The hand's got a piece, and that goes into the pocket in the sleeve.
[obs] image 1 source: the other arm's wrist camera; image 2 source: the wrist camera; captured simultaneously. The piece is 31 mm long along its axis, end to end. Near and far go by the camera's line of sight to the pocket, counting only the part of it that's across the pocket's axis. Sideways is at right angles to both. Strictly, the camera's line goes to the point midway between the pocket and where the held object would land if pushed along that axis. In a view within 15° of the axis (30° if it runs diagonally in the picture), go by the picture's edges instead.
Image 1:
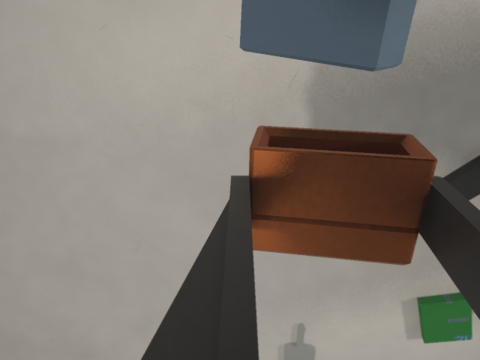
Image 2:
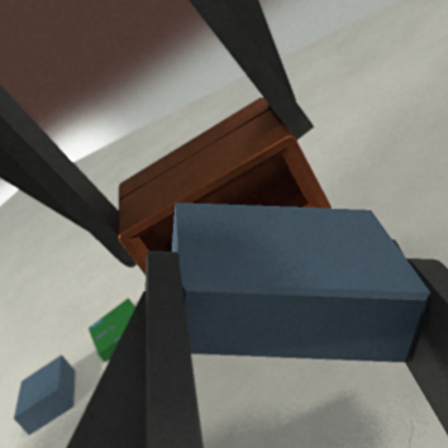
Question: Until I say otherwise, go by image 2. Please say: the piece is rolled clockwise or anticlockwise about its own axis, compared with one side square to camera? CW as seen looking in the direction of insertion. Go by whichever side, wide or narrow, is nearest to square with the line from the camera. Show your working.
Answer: Across its leading end, its midline runs from (177, 232) to (357, 239)
Square to the camera, that would run from (182, 264) to (357, 205)
So it's rolled about 24° clockwise
Answer: clockwise
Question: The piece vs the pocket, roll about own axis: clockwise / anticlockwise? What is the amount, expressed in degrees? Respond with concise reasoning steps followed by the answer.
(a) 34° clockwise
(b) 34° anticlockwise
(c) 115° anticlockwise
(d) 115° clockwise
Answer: Across its leading end, its midline runs from (177, 232) to (357, 239)
Matched to the pocket, that would run from (189, 275) to (352, 191)
So it's rolled about 34° clockwise
Answer: a
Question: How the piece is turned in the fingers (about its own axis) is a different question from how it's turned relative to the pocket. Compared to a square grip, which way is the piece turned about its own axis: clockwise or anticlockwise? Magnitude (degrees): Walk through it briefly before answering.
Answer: Across its leading end, its midline runs from (177, 232) to (357, 239)
Square in the fingers, that would run from (177, 232) to (357, 239)
So it's rolled about 0°
Answer: 0°
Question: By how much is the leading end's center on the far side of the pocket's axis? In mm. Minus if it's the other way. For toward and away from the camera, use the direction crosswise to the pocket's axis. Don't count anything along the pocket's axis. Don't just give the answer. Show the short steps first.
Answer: Image 2: leading end at (267, 235), pocket at (223, 224)
Image 1: leading end at (314, 58), pocket at (336, 140)
Let g be the gap along the axis, d the offset away from image 2's camera, and s the offset to the right in image 2
s ≈ 7.8 mm
In image 2 it looks 4.8 mm out along the axis: 0.48 g + 0.88 d - 0.05 s = 4.8
In image 1 it looks 19.3 mm out along the axis: 0.96 g + 0.29 d + 0.01 s = 19.3
Solving: g = 21.8 mm, d = -6.0 mm
Answer: -6.0
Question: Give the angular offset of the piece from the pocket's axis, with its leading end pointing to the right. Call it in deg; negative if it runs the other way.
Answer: 2
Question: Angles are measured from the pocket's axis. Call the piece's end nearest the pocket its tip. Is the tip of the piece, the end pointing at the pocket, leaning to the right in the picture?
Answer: Yes
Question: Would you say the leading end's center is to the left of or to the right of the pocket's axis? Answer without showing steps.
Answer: right
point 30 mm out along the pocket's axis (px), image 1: (352, 23)
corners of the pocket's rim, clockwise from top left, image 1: (269, 129), (402, 136), (417, 153), (266, 144)
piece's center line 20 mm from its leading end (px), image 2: (285, 290)
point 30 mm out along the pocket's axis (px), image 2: (246, 294)
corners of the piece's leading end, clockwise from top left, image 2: (179, 205), (364, 211), (351, 264), (175, 258)
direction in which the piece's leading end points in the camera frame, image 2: [0.04, -0.52, 0.86]
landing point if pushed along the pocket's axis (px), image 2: (247, 190)
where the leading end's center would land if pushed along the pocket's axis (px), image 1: (305, 143)
